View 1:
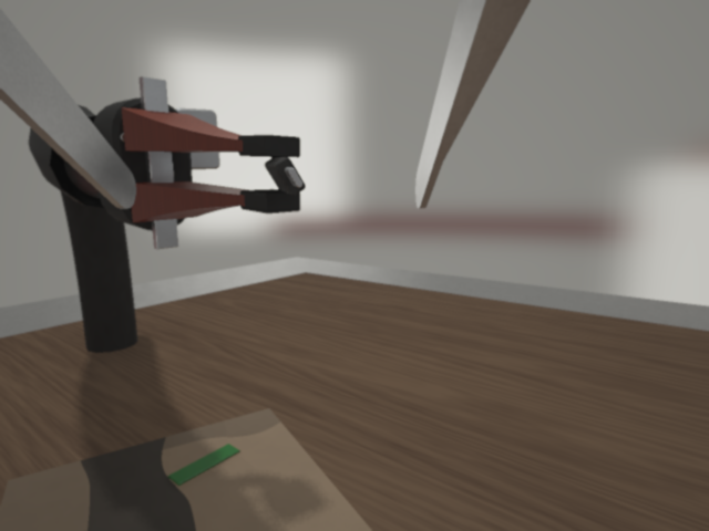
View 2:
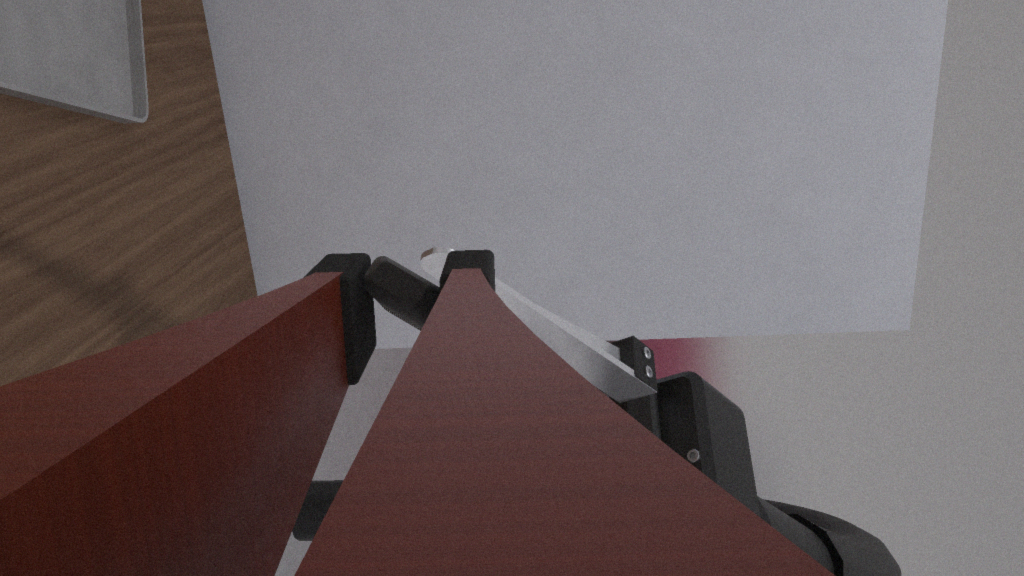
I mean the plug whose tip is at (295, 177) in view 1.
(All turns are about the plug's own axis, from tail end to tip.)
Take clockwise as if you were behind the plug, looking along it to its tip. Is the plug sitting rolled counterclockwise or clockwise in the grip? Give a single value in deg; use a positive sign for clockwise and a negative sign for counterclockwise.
31.8

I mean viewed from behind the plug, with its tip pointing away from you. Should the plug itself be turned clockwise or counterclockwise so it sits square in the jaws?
counterclockwise

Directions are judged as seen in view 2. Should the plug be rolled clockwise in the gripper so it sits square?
no
